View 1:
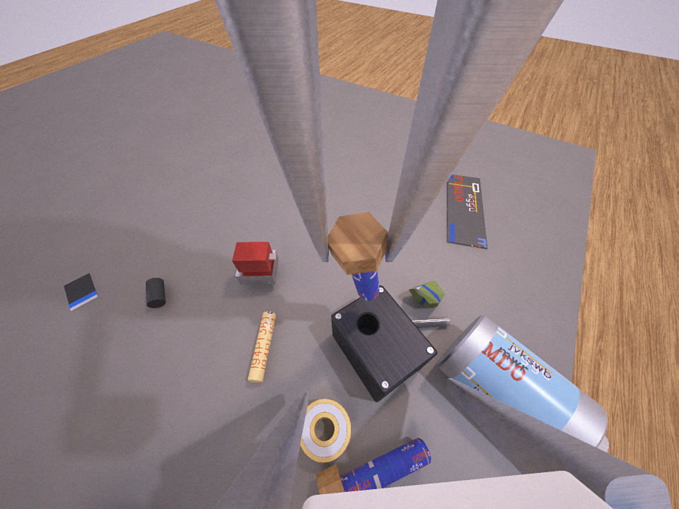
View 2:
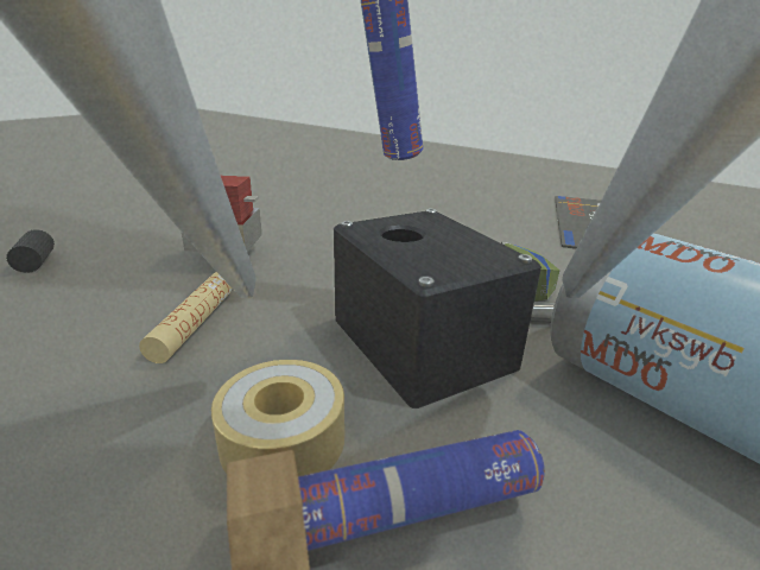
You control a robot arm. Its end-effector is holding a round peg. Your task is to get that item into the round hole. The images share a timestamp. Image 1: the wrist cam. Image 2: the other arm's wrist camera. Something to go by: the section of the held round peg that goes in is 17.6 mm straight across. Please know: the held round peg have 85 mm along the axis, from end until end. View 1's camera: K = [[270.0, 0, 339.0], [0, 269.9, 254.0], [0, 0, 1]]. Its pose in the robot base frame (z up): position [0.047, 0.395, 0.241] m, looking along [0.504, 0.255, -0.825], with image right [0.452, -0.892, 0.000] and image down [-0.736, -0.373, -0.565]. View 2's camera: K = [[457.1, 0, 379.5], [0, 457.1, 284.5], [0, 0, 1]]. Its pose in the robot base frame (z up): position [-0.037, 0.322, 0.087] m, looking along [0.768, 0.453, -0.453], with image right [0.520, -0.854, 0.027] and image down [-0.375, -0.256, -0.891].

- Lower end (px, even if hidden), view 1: [368, 290]
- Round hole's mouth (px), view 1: [368, 323]
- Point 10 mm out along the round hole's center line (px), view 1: [369, 319]
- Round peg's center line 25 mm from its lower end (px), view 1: [365, 279]
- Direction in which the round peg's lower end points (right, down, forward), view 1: [0.17, 0.45, 0.88]
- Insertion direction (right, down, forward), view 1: [0.00, 0.57, 0.82]
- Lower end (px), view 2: [403, 154]
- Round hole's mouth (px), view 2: [402, 233]
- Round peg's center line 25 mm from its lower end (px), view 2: [396, 95]
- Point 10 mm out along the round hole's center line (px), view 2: [403, 211]
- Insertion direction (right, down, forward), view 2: [-0.03, 0.89, 0.45]
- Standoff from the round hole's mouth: 30.9 mm
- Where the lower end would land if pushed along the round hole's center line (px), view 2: [400, 221]
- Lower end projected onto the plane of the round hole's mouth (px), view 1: [365, 306]

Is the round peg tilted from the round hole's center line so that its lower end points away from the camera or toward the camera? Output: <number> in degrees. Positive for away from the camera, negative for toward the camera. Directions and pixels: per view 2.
7

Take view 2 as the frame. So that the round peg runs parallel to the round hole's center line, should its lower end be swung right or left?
Left

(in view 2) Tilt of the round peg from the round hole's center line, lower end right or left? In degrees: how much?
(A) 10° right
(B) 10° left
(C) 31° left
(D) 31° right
A

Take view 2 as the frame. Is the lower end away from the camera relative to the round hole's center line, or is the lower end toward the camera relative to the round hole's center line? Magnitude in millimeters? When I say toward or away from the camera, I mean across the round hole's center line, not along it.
15.5 mm away

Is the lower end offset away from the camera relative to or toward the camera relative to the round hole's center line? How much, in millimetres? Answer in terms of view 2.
15.5 mm away

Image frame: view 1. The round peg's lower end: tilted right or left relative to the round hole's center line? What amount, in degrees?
8° right

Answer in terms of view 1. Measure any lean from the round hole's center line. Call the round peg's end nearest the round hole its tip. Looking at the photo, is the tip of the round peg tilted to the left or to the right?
To the right.

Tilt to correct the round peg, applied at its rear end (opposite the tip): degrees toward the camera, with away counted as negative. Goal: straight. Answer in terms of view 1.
-9°

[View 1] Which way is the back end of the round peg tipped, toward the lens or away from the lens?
Toward the lens
